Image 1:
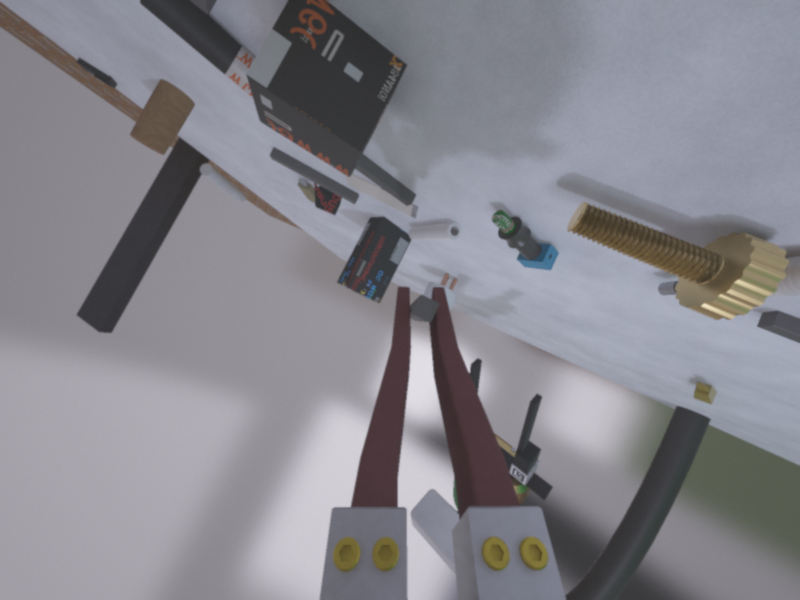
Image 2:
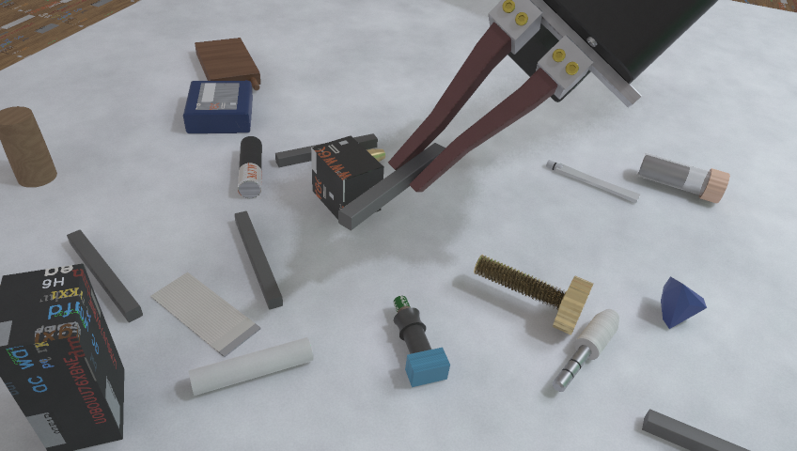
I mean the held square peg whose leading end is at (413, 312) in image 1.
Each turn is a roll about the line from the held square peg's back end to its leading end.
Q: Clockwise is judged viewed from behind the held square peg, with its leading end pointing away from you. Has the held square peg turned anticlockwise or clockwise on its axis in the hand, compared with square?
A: clockwise
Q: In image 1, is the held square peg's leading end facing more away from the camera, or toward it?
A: away
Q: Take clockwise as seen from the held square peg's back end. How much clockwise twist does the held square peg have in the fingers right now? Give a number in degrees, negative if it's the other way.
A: 25.6
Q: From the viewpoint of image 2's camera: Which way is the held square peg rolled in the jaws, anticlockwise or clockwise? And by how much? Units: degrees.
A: 25.6 deg anticlockwise
